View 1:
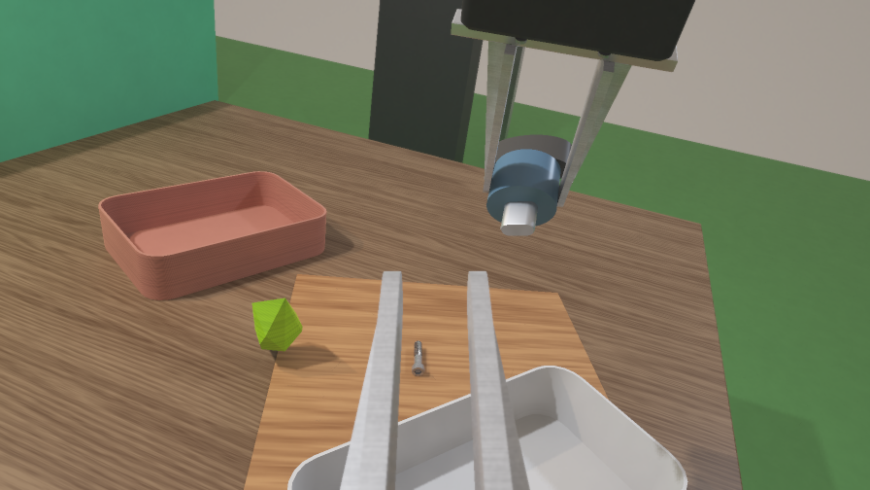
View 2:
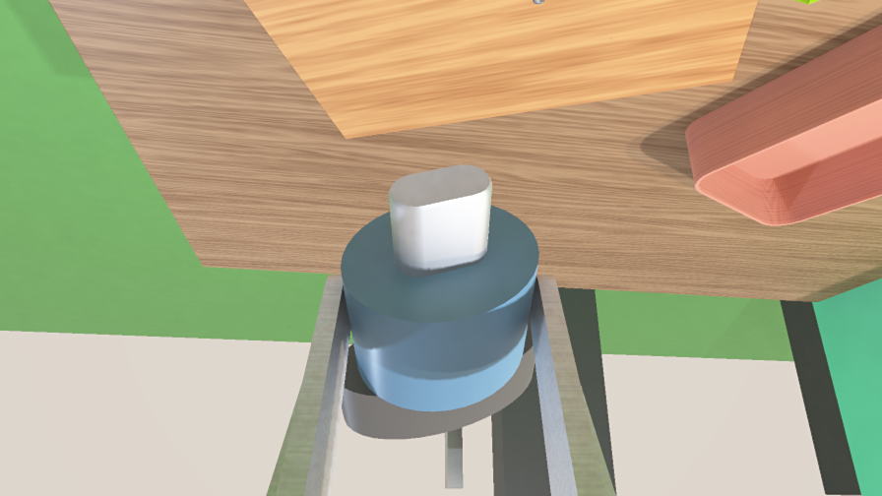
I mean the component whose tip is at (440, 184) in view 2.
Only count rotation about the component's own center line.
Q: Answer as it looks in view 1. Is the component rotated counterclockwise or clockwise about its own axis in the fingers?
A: Counterclockwise

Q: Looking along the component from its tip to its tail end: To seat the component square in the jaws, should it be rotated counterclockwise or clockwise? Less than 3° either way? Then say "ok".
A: Clockwise
